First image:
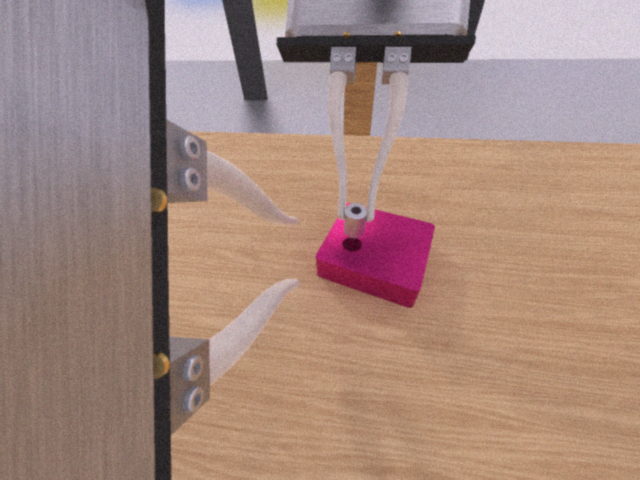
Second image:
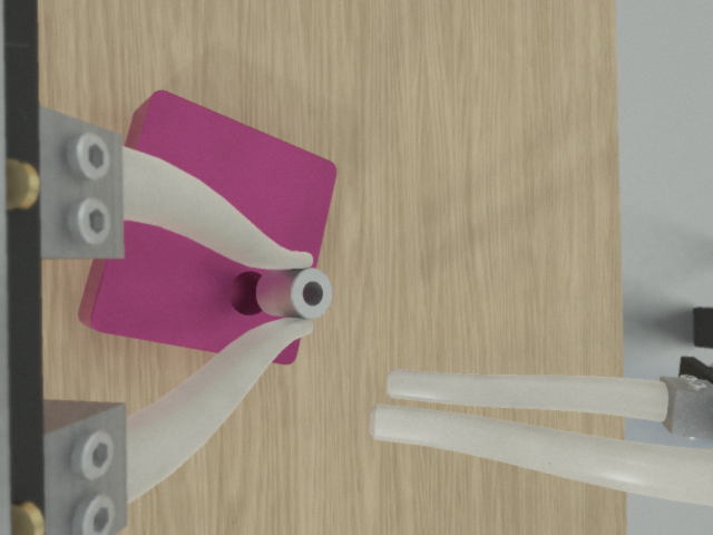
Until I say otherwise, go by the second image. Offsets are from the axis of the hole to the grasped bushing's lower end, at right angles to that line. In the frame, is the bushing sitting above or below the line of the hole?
Above
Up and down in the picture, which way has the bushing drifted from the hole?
Up
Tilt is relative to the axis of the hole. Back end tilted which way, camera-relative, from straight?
Away from the camera.
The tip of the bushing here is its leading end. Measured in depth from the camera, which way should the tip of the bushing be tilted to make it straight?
Away from the camera
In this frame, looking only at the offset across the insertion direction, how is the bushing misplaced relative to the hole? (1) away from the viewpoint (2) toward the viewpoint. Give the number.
1
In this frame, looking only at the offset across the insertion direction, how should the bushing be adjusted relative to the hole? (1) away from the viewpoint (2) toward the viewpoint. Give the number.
2
